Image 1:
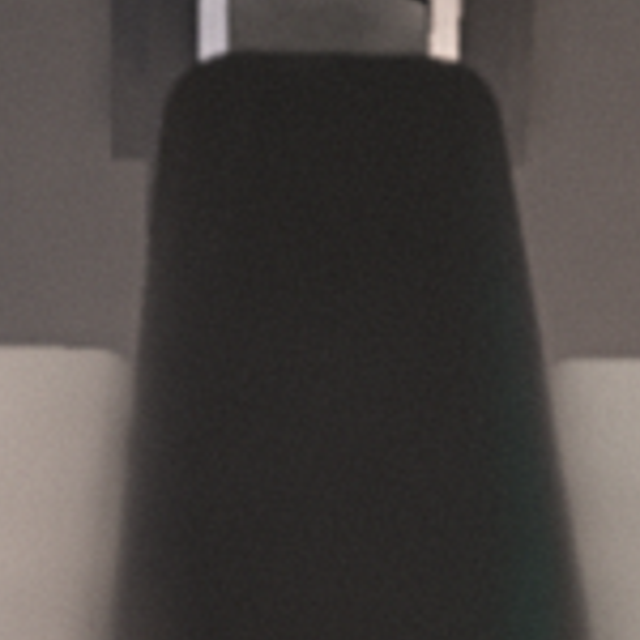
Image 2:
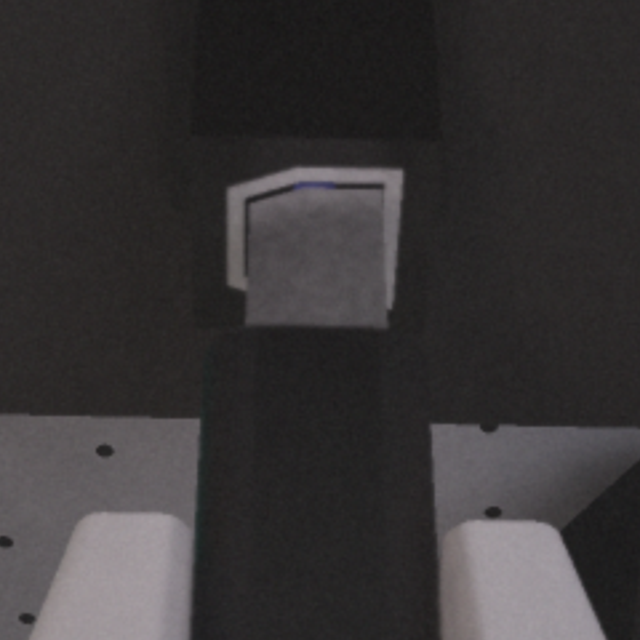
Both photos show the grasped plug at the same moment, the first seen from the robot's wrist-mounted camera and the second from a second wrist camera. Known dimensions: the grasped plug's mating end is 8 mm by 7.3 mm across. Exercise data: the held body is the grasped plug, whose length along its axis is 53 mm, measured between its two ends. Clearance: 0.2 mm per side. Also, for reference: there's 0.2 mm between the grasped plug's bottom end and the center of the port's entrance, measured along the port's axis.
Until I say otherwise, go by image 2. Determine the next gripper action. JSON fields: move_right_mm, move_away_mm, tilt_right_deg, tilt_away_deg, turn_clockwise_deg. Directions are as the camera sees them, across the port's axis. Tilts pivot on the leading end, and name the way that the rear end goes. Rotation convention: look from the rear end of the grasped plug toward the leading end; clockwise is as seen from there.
{"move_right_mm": -0.1, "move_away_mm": 0.1, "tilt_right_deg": 0, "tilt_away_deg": 0, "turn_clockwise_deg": 0}
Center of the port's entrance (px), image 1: (327, 67)
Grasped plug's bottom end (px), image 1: (325, 71)
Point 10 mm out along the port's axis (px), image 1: (331, 167)
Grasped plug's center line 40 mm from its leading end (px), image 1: (342, 590)
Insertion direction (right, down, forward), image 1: [0.00, -0.40, 0.92]
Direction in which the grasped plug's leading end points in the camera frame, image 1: [0.00, -0.39, 0.92]
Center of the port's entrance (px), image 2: (312, 239)
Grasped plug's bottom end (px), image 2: (314, 240)
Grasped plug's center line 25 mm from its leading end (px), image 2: (314, 584)
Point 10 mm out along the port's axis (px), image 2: (312, 362)
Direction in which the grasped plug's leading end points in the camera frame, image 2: [0.01, -0.73, 0.68]
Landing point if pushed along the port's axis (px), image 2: (314, 238)
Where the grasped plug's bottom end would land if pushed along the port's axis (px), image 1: (325, 69)
